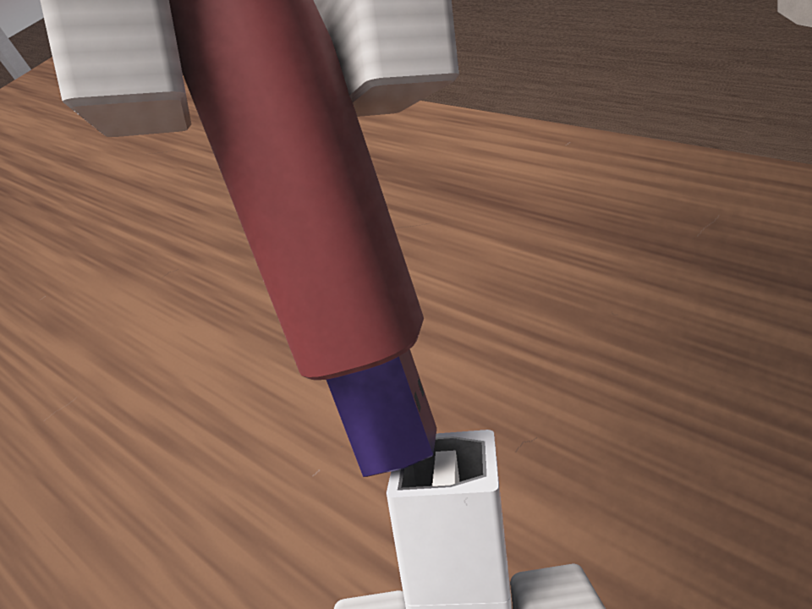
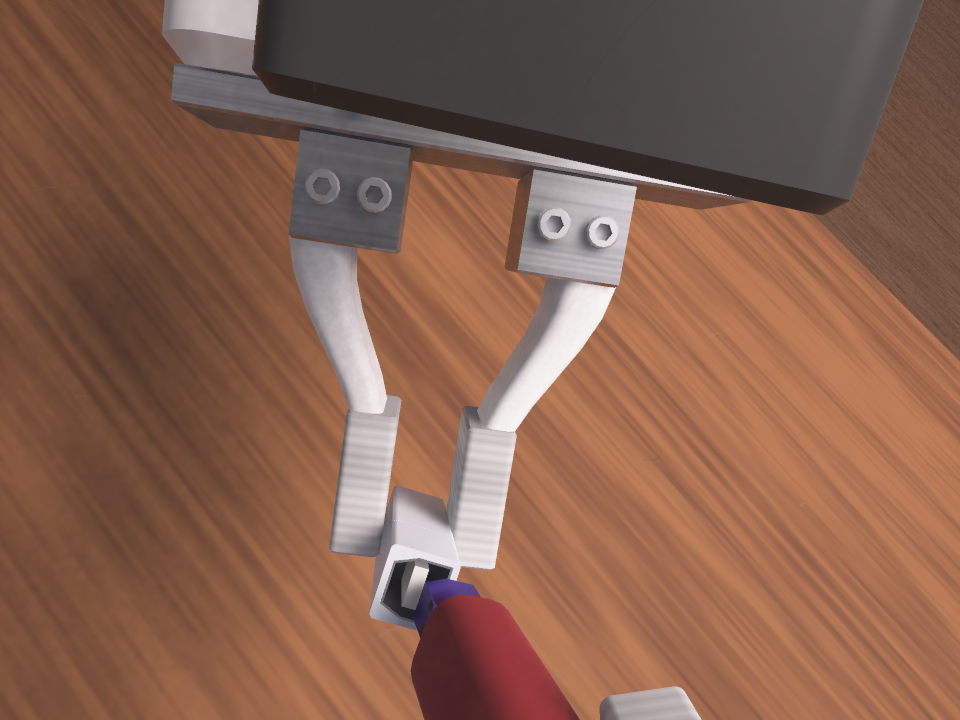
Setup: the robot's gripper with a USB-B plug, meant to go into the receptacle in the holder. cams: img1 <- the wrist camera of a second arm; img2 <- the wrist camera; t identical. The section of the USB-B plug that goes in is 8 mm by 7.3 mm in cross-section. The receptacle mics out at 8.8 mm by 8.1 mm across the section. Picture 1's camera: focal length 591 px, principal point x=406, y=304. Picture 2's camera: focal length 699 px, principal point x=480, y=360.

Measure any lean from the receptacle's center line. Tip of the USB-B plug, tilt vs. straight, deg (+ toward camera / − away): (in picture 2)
7°

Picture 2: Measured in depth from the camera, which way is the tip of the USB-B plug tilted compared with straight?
Toward the camera

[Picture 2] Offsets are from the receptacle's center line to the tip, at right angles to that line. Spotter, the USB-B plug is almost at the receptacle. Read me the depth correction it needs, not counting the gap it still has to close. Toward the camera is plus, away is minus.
+2.2 mm

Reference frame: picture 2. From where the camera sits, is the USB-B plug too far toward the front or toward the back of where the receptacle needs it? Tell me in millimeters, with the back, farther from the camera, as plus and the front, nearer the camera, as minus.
+2.2 mm

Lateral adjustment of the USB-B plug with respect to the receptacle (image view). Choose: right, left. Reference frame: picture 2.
Left

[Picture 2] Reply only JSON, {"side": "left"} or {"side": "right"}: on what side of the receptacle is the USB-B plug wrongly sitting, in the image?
{"side": "right"}

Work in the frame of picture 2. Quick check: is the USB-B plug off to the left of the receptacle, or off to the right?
It's off to the right.

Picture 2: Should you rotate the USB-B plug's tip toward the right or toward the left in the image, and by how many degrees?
Toward the right, 9°

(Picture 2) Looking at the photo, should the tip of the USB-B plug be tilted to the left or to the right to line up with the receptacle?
To the right.
